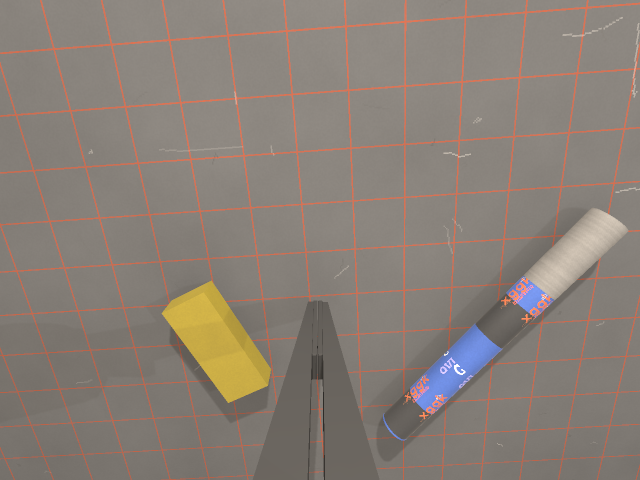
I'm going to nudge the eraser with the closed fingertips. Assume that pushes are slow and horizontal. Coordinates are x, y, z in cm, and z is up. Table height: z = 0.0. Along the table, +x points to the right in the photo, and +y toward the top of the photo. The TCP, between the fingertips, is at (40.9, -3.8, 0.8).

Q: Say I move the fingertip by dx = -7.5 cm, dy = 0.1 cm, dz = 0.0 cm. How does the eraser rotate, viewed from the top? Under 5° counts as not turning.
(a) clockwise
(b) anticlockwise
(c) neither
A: b

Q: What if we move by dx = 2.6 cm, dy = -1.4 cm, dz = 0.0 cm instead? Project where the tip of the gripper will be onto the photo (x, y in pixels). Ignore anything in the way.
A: (372, 337)

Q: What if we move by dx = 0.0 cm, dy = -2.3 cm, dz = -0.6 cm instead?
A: (317, 346)

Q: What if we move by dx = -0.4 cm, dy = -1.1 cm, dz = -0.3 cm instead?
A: (310, 327)
